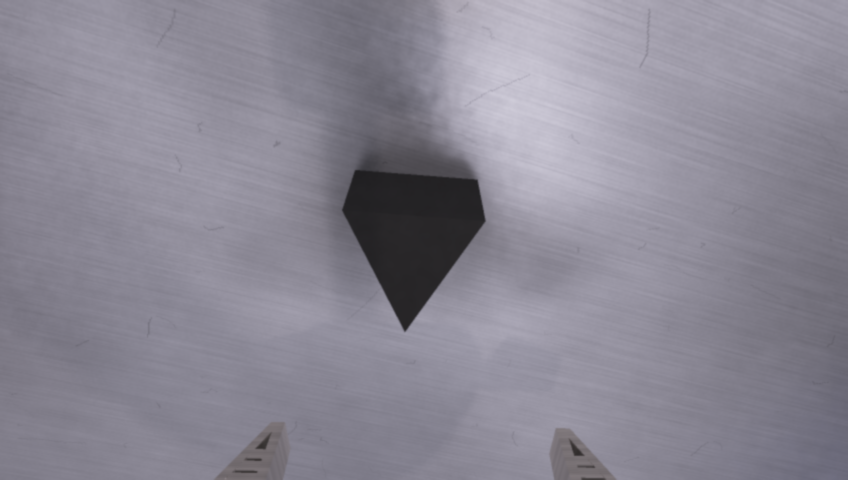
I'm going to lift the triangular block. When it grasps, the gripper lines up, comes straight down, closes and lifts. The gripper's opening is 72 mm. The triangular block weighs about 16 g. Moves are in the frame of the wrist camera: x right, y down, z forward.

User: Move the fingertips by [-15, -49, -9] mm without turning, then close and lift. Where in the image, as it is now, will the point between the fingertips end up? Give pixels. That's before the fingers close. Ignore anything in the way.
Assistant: [362, 259]

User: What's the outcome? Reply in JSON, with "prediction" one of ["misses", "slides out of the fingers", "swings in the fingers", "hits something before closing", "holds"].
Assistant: {"prediction": "misses"}

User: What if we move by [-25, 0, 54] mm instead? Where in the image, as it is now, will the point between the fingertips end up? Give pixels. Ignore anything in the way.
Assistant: [355, 380]

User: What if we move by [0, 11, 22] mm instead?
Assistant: [420, 444]
